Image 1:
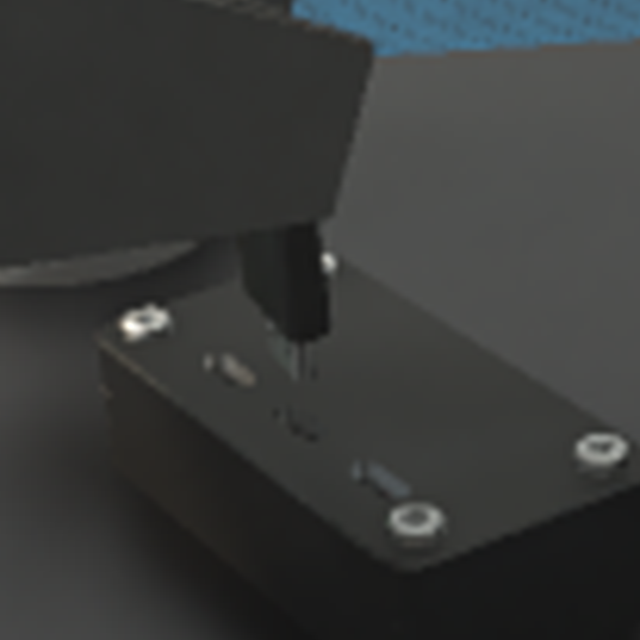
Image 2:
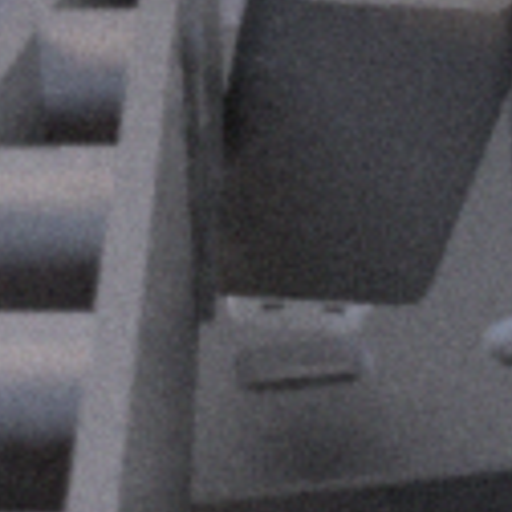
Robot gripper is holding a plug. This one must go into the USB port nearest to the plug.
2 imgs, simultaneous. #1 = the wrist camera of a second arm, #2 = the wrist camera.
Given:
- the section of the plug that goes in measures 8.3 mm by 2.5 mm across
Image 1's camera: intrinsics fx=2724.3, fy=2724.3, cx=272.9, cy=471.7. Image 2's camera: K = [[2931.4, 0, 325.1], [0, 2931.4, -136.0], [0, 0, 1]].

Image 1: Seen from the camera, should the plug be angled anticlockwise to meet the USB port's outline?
Yes
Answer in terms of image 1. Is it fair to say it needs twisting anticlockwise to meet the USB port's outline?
Yes
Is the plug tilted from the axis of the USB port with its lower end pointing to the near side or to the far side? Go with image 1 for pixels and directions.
Far side
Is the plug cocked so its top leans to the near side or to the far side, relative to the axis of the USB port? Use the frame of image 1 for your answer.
Near side
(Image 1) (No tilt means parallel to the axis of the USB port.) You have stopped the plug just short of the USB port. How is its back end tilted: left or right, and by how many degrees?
Left, 2°
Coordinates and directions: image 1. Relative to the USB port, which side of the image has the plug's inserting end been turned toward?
Right
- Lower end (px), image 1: (294, 363)
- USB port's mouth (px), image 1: (300, 422)
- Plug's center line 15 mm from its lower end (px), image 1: (279, 247)
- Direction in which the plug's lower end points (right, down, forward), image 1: [0.11, 0.77, 0.63]
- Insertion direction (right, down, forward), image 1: [0.09, 0.87, 0.49]
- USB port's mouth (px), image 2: (301, 365)
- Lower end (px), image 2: (296, 310)
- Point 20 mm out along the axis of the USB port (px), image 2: (292, 200)
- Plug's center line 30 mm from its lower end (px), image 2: (367, 79)
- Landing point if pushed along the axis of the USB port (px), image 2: (299, 365)
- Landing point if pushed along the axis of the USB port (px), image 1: (300, 422)
